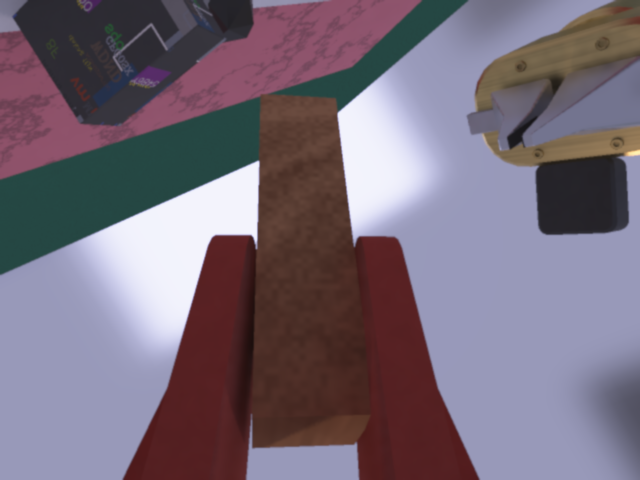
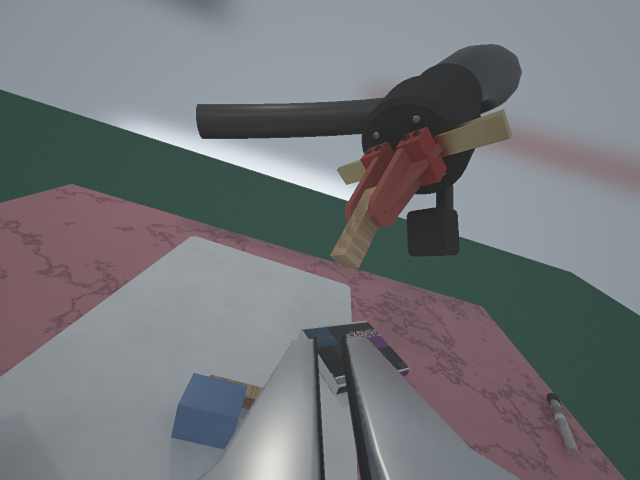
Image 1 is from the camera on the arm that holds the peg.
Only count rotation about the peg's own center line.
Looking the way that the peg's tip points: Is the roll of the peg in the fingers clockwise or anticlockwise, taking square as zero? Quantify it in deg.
clockwise, 5 degrees
